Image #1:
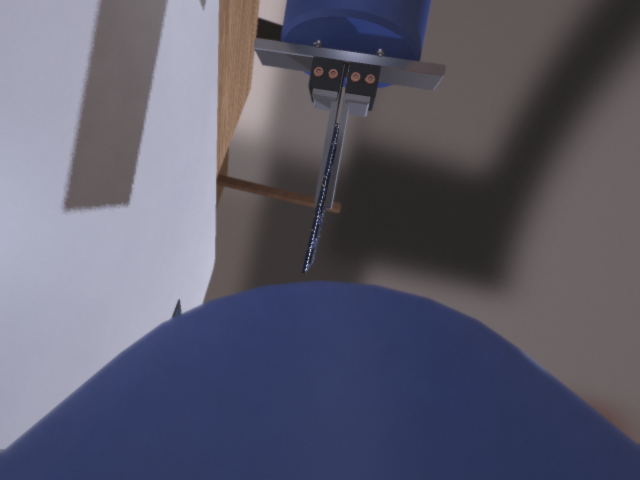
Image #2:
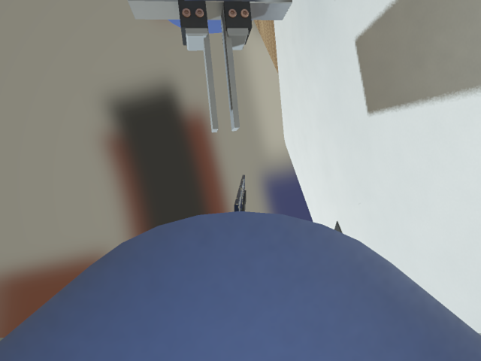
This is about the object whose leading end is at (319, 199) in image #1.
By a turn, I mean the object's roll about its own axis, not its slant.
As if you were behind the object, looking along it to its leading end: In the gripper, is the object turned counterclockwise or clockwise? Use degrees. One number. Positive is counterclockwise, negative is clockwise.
3

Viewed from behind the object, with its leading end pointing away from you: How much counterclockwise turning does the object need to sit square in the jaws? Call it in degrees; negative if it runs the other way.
-3
